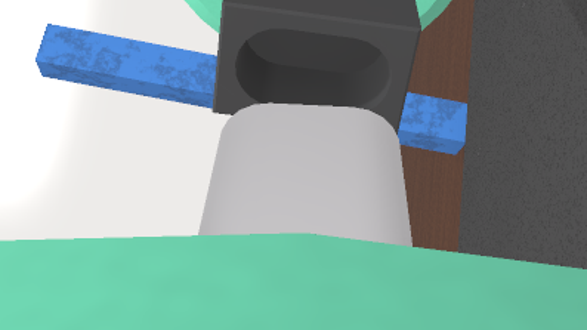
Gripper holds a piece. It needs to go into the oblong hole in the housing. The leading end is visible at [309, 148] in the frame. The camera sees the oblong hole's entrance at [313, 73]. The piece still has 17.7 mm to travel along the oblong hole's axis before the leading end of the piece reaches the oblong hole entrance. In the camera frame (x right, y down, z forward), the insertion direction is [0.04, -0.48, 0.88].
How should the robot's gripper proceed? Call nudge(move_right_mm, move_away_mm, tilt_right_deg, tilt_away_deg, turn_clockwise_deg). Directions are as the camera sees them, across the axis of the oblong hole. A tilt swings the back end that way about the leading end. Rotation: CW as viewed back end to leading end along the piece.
nudge(0.0, 0.0, 0, 0, 5)
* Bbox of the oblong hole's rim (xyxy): [235, 28, 391, 115]
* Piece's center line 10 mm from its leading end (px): [306, 204]
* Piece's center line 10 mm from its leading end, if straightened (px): [306, 204]
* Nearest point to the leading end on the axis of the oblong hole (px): [309, 149]
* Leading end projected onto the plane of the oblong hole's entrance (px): [313, 73]
